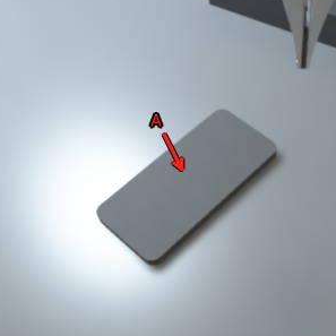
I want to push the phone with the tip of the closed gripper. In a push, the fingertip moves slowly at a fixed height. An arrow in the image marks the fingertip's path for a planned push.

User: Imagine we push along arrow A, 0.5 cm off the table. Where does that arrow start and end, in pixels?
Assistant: From [164, 134] to [181, 168]

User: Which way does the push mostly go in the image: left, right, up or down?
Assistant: down

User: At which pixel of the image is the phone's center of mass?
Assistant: [190, 180]

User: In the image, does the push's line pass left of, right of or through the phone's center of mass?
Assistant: Through it

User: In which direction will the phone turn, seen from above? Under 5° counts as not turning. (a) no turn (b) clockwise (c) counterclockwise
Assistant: a
